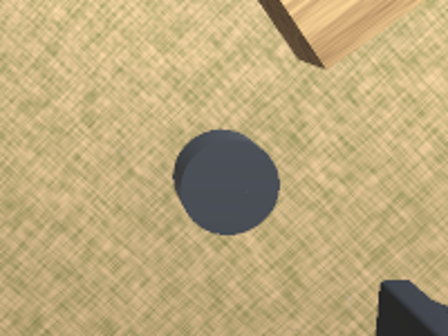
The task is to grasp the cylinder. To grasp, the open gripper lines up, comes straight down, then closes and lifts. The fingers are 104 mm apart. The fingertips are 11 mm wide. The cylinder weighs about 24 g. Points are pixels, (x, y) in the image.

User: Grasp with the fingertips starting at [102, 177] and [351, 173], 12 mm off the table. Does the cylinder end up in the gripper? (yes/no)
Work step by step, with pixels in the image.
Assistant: Way in: clear.
The fingers overlap it by 8 mm from their tips.
Width at the pads: 40 mm
Once gripped, the pads press on it head-on.
Weight: about 24 g
Center of mass: [224, 181], 3 mm horizontally from the middle of where it's gripped
The pads can hold that.
Answer: yes
